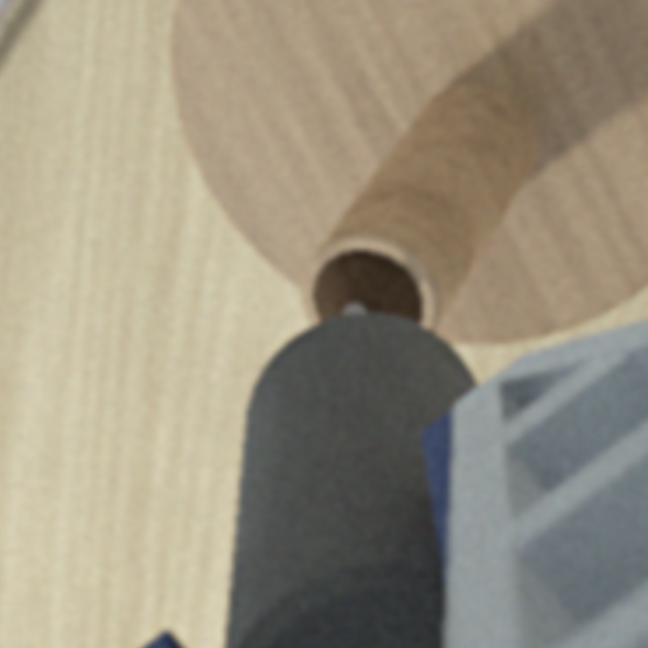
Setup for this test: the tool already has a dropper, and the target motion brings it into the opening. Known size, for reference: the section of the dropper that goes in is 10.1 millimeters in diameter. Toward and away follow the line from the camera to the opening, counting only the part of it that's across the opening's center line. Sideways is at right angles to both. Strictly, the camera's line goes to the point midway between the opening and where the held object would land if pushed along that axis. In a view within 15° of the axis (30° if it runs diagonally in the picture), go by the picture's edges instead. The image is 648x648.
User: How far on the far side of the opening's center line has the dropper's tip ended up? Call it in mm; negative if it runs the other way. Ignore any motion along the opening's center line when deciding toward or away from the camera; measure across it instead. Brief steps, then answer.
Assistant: Tip at (354,314), opening at (367,301)
Gap along the axis ≈ 1.5 mm
Pushed straight in, it lands at (359,307)
Its miss has a component of 9.4 px farther from the camera
Scale that way ≈ 9.52 px/mm
Offset = 9.4 / 9.52 = 1.0 mm
Answer: 1.0
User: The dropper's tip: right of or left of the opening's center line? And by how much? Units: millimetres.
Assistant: 0.4 mm left
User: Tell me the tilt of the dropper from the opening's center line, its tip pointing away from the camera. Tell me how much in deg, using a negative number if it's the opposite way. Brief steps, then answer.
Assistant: Tip at (354,314)
50 mm back along its center line: (369,484)
If it were straight, that would be at (148,616)
The difference has a component of 198.5 px closer to the camera
At about 11.09 px/mm, that's 198.5 / 11.09 = 17.9 mm
Its tail end leans asin(17.9 / 50) = 21° that way, so its tip points farther from the camera
Answer: 21
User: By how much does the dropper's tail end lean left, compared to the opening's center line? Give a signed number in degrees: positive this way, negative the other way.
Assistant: -9
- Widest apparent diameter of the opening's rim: 116 px
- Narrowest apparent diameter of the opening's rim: 100 px
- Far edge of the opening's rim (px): (339,342)
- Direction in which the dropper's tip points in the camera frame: [0.10, -0.33, 0.94]
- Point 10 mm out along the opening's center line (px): (333,351)
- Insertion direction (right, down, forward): [0.40, -0.52, 0.76]
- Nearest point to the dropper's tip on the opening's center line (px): (362,309)
